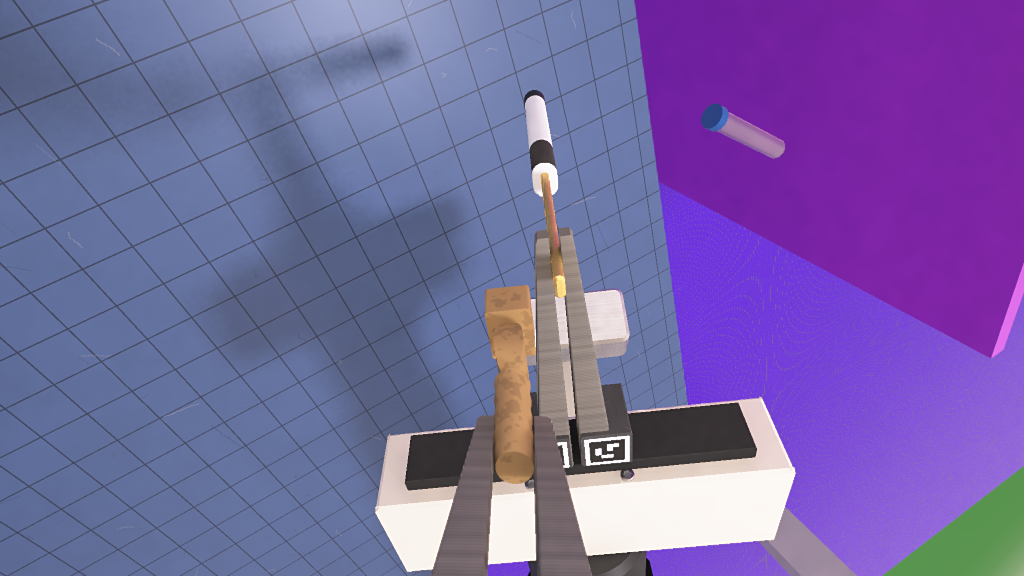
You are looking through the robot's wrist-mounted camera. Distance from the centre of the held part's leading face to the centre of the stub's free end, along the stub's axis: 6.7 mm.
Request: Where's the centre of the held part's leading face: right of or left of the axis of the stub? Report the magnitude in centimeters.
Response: 1.29 cm left
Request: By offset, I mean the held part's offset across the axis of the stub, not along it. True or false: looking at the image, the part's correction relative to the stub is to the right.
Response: True
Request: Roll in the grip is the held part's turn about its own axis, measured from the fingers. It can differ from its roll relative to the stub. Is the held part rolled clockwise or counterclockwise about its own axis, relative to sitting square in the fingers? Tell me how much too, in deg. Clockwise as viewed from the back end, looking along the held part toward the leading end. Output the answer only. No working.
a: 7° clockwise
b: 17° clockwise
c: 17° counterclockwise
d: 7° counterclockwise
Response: d
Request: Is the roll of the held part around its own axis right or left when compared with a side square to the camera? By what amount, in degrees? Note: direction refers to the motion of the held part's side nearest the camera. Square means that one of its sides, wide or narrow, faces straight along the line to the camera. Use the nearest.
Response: 6° left
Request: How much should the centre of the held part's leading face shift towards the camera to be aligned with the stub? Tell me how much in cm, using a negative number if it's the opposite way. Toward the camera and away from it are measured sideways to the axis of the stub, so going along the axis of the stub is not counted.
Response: 0.02
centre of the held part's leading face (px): [510, 310]
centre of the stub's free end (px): [560, 288]
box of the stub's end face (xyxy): [556, 279, 563, 297]
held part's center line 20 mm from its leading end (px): [511, 368]
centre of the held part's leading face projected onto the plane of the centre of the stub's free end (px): [509, 293]
